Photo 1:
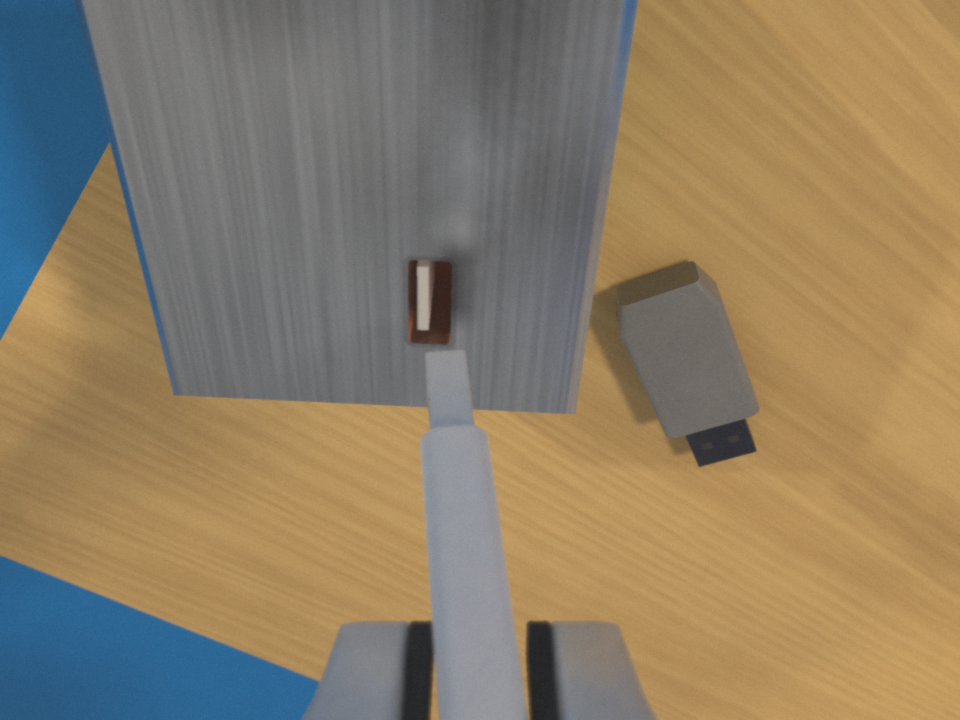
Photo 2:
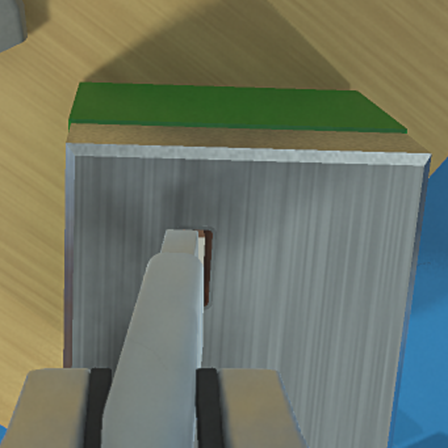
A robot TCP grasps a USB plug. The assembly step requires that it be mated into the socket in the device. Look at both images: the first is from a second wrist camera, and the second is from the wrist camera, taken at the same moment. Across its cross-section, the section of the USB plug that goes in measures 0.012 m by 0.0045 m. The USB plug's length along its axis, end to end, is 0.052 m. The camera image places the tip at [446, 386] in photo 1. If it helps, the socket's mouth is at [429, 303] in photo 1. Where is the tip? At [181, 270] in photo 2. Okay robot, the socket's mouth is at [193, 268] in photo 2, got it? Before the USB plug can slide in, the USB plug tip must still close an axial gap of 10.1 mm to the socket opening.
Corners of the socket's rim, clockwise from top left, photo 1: [407, 259], [452, 261], [450, 344], [409, 342]
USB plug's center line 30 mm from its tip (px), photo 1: [470, 618]
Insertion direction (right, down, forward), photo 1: [0.03, -0.66, 0.75]
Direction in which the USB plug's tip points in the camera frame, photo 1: [-0.10, -0.69, 0.71]
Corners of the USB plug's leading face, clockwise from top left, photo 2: [165, 228], [198, 229], [197, 310], [165, 309]
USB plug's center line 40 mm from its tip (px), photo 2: [152, 431]
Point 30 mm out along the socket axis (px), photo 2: [213, 376]
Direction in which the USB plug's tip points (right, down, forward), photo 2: [0.10, -0.21, 0.97]
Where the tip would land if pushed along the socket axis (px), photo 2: [177, 242]
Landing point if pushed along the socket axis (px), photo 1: [450, 332]

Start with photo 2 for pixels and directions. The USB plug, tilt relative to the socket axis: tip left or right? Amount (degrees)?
Right, 7°

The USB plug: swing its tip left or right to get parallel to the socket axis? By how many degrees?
Left, 7°

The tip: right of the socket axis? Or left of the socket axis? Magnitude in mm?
Left, 1.7 mm

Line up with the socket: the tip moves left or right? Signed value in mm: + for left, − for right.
-1.7

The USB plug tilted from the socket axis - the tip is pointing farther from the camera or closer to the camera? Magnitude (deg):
Farther, 4°

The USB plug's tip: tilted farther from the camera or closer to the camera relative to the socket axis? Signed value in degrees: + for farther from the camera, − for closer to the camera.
+4

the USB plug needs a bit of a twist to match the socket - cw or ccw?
cw

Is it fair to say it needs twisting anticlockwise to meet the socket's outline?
No

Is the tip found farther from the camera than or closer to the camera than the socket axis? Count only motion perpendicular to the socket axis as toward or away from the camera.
Closer

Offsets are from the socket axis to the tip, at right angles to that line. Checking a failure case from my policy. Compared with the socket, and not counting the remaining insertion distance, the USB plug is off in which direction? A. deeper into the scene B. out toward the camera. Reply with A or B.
B

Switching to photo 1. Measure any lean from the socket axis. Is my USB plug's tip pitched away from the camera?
No.

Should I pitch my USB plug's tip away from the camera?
Yes.

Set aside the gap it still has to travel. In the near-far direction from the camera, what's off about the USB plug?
It's too far from the camera.

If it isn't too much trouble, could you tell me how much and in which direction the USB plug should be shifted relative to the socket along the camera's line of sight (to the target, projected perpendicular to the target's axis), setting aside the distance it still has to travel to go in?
4.1 mm toward the camera
